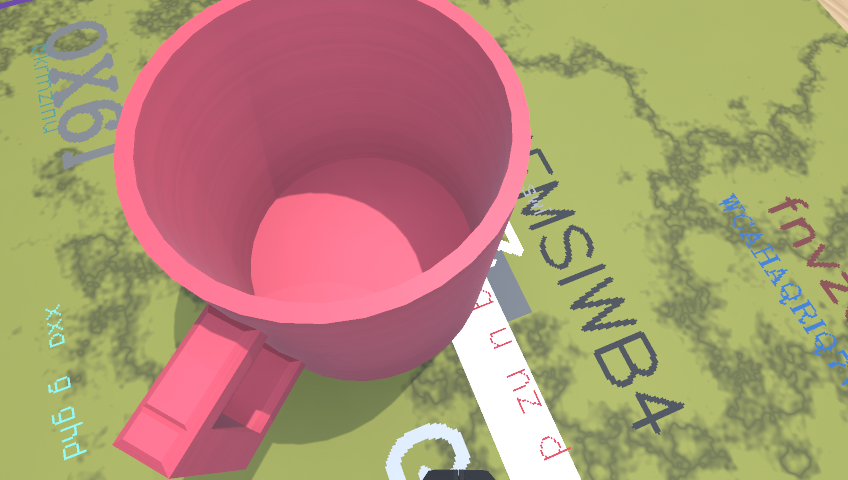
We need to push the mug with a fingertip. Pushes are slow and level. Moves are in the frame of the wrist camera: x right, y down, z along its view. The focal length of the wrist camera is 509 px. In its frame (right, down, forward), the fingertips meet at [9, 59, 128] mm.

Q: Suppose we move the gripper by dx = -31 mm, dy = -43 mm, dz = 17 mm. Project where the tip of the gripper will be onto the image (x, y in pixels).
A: [344, 293]

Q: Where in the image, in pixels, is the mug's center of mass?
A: [341, 235]

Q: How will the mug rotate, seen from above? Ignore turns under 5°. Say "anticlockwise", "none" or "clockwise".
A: clockwise
